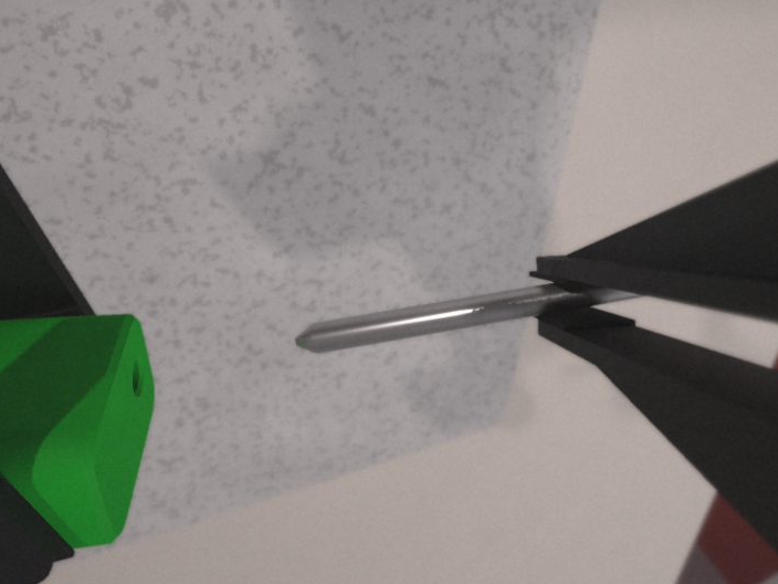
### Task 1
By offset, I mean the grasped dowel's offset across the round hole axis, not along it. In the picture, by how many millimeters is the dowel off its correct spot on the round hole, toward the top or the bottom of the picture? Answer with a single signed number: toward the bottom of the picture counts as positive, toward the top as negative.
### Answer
-4 mm

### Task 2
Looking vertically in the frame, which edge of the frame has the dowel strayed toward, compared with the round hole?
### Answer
The top edge

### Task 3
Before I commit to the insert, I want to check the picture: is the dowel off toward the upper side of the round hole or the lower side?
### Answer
It's off toward the upper side in the picture.

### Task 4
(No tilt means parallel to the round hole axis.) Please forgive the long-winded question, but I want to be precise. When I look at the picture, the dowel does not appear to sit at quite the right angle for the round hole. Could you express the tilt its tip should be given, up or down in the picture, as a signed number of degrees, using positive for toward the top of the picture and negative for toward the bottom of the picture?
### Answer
+6°

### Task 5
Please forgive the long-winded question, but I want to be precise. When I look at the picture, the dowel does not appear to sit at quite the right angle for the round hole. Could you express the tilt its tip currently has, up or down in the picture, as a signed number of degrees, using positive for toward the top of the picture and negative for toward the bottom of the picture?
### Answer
-6°

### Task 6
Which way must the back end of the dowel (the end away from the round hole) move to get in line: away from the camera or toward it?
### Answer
Away from the camera

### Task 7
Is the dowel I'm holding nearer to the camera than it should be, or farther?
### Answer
It's nearer than it should be.
